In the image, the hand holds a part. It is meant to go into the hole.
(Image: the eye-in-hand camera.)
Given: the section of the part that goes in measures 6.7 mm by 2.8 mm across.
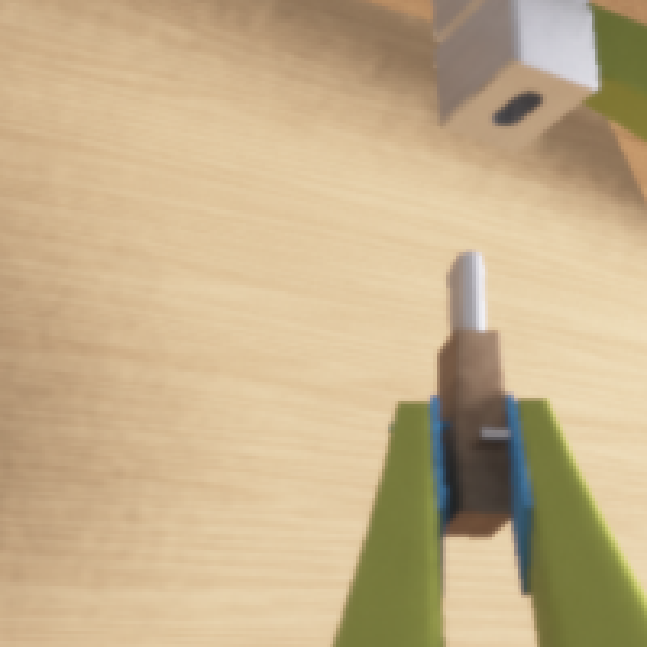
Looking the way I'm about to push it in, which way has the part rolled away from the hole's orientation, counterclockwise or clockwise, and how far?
Counterclockwise, 18°.

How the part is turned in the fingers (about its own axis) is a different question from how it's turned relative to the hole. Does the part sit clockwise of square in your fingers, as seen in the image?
Yes

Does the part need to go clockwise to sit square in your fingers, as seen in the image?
No

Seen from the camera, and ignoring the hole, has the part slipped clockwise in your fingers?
Yes

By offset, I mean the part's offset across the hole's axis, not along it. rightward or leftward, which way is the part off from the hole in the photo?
leftward

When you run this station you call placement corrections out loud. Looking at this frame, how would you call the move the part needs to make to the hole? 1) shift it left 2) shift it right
2
